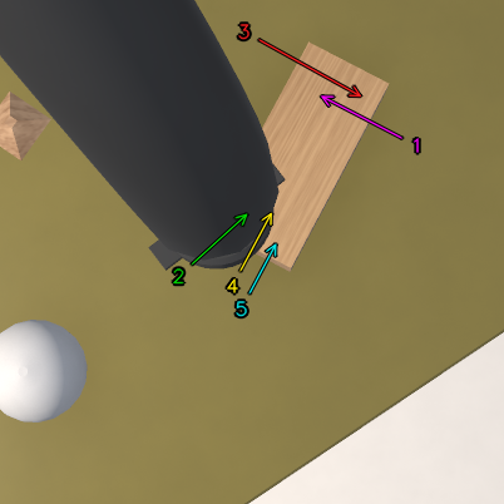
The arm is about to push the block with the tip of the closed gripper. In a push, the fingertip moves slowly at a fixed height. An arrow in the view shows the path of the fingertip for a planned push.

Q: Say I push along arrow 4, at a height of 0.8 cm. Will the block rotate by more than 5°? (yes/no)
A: no
